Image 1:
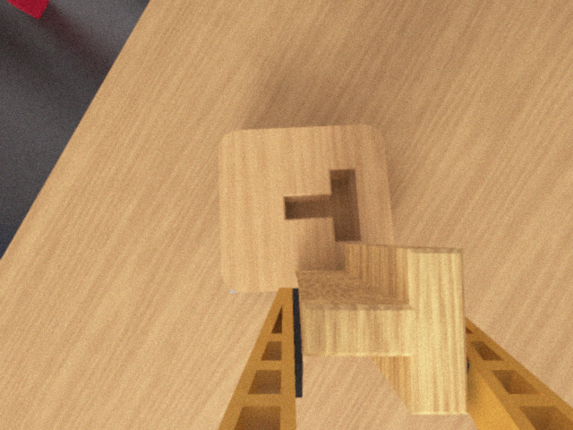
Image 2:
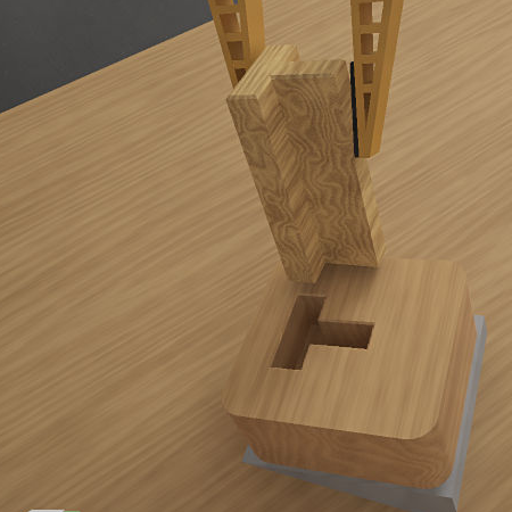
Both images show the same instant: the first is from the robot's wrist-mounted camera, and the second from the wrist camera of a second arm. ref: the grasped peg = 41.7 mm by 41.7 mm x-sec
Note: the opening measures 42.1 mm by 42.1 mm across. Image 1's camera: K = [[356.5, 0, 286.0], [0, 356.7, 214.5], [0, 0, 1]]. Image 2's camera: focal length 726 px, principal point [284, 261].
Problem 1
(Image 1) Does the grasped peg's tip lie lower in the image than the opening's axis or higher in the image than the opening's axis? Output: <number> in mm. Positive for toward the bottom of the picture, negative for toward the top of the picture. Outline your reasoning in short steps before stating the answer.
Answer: Tip at [332, 282], opening at [321, 205]
Gap along the axis ≈ 3.6 mm
Pushed straight in, it lands at [332, 282]
Its miss has a component of 76.7 px toward the bottom of the picture
Scale that way ≈ 1.78 px/mm
Offset = 76.7 / 1.78 = 43.1 mm
Answer: +43.1
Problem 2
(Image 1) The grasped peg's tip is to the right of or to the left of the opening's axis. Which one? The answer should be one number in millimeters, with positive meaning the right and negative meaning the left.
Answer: +5.0
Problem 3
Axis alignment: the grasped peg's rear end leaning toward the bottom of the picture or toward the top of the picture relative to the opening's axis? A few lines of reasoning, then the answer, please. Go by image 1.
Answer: Tip at [332, 282]
50 mm back along its center line: [349, 297]
If it were straight, that would be at [350, 285]
The difference has a component of 11.4 px toward the bottom of the picture
At about 2.53 px/mm, that's 11.4 / 2.53 = 4.5 mm
Its rear end leans asin(4.5 / 50) = 5° that way, so its tip points toward the top of the picture
Answer: Down
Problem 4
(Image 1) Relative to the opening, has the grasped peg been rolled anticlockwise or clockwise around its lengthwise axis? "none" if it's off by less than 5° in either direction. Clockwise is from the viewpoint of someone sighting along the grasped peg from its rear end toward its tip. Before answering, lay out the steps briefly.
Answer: Across its tip, its midline runs from [332, 246] to [333, 319]
Matched to the opening, that would run from [330, 246] to [335, 319]
So it's rolled about 3° clockwise
Answer: none
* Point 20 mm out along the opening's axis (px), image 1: [325, 198]
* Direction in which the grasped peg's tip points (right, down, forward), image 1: [0.00, 0.07, 1.00]
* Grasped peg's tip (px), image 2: [342, 256]
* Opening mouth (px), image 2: [325, 332]
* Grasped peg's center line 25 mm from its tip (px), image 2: [332, 217]
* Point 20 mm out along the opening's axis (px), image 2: [314, 305]
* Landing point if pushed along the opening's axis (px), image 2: [344, 261]
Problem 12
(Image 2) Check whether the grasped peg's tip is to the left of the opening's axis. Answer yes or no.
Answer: No
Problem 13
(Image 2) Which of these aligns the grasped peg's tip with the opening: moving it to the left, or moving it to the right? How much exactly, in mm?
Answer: 20.3 mm left
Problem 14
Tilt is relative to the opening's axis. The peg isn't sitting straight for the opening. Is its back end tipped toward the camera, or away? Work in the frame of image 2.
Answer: Away
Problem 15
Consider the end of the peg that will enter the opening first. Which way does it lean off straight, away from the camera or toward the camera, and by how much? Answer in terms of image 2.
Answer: Toward the camera, 4°
